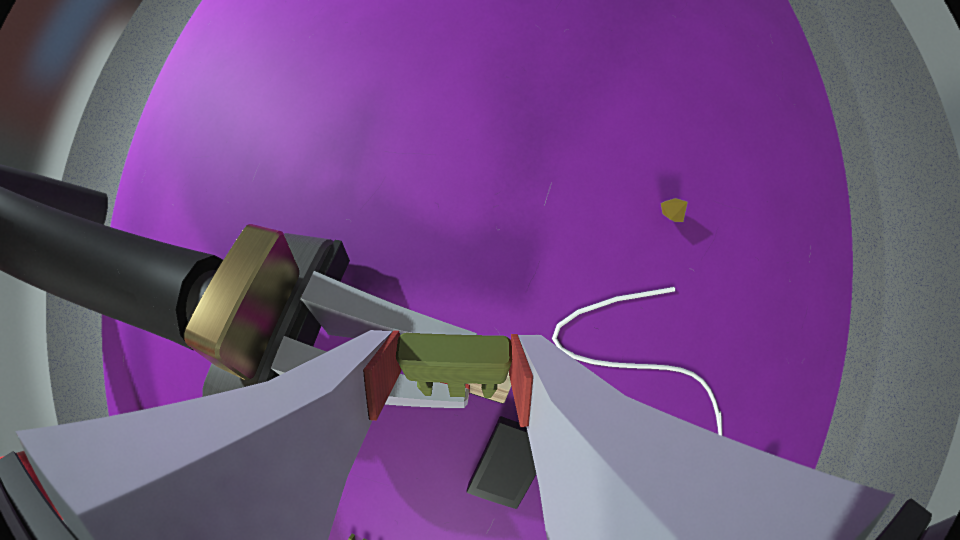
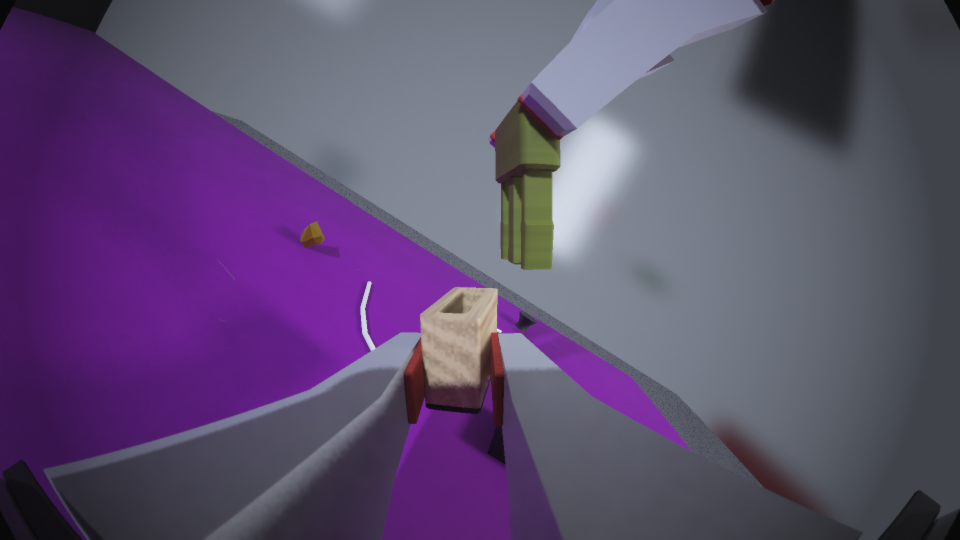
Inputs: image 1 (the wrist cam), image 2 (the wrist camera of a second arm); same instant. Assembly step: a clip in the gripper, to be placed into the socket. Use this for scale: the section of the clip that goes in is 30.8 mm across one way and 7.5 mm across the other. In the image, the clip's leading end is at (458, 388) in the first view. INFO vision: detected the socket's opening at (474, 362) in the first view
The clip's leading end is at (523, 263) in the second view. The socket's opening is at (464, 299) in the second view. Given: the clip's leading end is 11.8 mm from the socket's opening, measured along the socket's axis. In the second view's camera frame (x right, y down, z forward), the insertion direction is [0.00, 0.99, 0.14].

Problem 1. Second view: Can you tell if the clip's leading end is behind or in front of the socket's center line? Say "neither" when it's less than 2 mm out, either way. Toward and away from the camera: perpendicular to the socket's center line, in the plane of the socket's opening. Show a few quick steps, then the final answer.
The second view: leading end at (523, 263), socket at (464, 299)
The first view: leading end at (458, 388), socket at (474, 362)
Let g be the gap along the axis, d the offset away from the second view's camera, and s the offset to the right in the second view
s ≈ 17.3 mm
In the second view it looks 10.4 mm out along the axis: 0.97 g + 0.23 d - 0.02 s = 10.4
In the first view it looks -6.2 mm across the axis (right is positive): 0.99 d - 0.17 s = -6.2
Solving: g = 11.9 mm, d = -3.3 mm
So: In front
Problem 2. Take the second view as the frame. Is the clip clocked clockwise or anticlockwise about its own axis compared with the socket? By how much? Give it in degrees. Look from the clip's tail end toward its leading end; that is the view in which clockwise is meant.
18° anticlockwise
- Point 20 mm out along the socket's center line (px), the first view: (474, 345)
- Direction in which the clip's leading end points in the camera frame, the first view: [-0.03, 0.59, 0.81]
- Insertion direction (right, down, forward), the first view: [-0.03, 0.59, 0.81]
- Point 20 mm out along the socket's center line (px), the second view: (464, 233)
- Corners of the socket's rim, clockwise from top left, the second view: (437, 312), (462, 289), (485, 290), (467, 313)
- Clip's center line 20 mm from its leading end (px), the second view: (523, 193)
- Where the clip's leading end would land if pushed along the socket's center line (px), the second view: (522, 302)
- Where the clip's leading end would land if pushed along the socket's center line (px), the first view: (458, 395)
